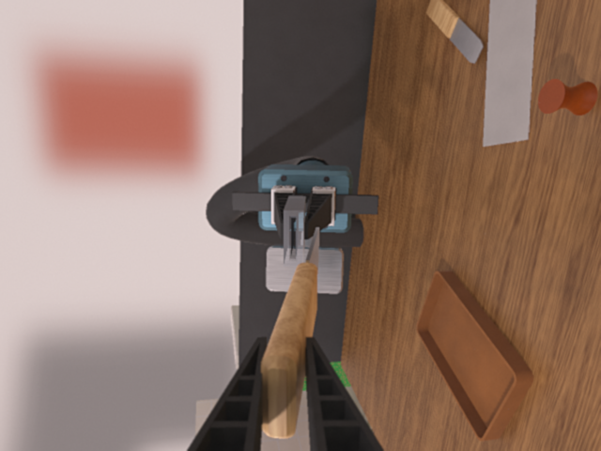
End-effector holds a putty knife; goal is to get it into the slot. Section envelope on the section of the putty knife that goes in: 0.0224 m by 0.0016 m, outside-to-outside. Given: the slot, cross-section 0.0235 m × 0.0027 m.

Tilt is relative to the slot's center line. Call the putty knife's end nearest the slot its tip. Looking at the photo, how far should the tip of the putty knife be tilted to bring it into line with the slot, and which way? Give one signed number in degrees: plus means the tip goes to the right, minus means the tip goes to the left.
-4°
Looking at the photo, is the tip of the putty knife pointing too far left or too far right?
It's pointing too far right.
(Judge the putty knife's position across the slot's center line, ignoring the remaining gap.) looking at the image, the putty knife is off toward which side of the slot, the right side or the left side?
the right side
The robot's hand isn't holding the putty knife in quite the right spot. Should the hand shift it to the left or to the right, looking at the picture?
It should shift it to the left.
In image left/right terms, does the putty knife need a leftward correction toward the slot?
Yes
